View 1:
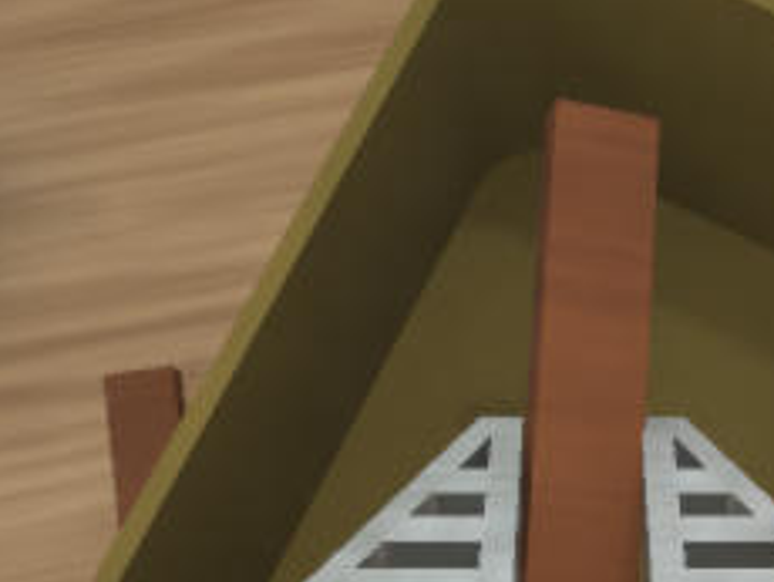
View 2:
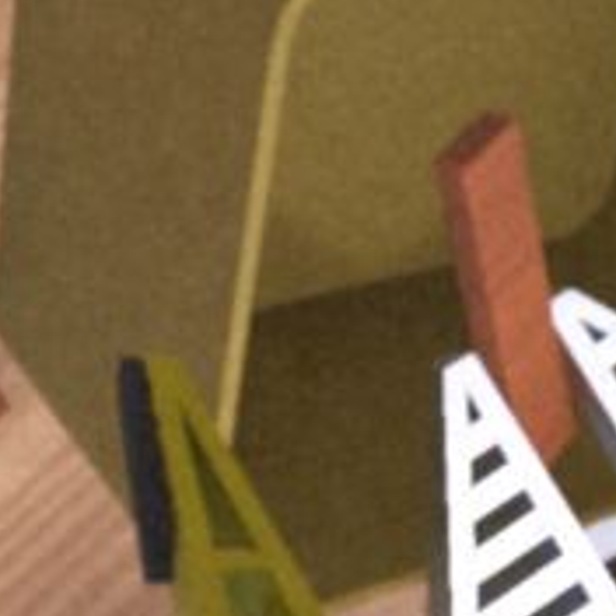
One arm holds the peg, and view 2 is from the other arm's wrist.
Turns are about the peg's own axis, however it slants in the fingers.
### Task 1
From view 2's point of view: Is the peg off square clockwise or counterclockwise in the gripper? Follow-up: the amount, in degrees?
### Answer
Counterclockwise, 17.2 degrees
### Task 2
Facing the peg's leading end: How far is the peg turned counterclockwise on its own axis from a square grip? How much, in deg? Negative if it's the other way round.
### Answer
+17.2
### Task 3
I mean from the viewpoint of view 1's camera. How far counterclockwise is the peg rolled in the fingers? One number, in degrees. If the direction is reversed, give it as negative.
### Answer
-17.2
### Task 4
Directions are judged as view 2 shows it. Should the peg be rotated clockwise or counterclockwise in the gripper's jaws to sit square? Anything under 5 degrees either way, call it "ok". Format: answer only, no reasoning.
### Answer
Clockwise
